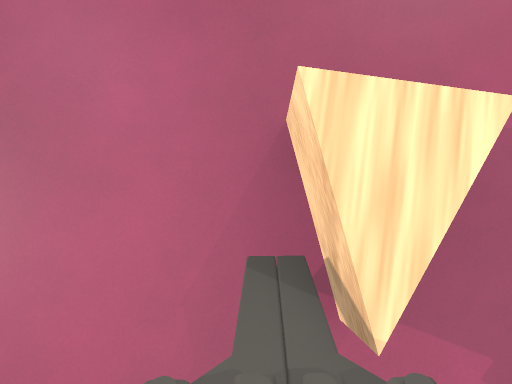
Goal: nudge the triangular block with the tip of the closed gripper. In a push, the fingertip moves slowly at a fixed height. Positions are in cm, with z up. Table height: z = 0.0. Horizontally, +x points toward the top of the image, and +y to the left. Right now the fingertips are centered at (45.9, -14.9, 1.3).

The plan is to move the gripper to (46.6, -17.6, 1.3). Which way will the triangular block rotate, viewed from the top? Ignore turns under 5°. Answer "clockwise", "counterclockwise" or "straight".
counterclockwise

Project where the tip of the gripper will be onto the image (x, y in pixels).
(372, 247)

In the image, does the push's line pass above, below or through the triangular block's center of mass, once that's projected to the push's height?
Below it
